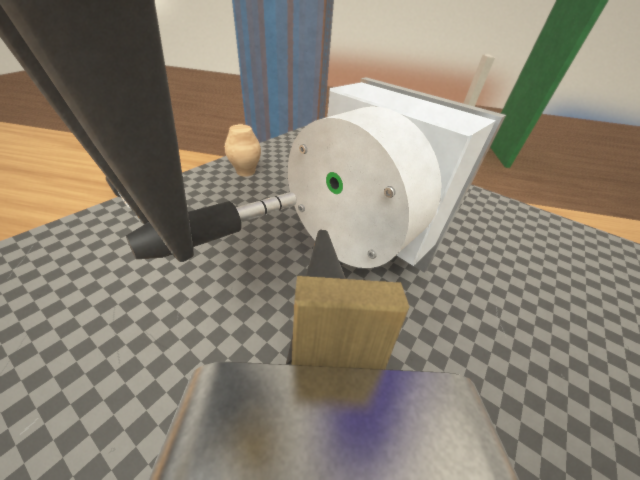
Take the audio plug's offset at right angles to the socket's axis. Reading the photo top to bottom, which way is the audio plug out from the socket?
Toward the top
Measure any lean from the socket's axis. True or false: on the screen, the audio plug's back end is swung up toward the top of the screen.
True
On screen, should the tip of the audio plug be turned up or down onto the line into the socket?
up
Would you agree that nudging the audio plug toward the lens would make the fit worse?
Yes
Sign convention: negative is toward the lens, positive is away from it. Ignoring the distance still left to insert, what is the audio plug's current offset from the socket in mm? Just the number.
-1.5
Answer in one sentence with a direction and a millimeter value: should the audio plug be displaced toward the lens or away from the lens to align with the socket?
It should be displaced 1.5 mm away from the lens.
